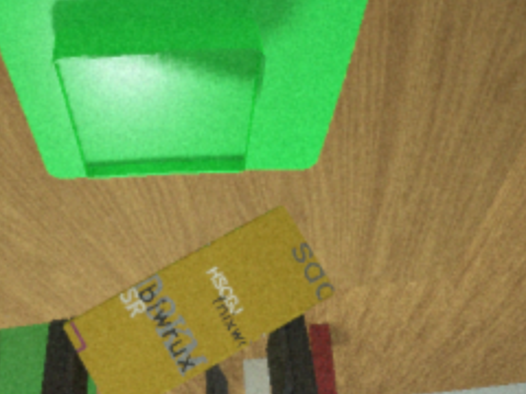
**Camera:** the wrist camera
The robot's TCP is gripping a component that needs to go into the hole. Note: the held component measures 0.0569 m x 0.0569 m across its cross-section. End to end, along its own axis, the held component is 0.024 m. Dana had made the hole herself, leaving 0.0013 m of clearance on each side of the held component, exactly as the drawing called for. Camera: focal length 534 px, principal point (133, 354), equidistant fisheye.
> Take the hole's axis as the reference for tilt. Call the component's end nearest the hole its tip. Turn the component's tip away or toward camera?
away
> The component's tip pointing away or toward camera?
toward
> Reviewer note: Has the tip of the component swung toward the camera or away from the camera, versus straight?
The tip has swung 15° toward the camera.
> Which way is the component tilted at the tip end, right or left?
Left
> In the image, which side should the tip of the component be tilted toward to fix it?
Right
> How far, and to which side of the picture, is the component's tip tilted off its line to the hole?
28° to the left
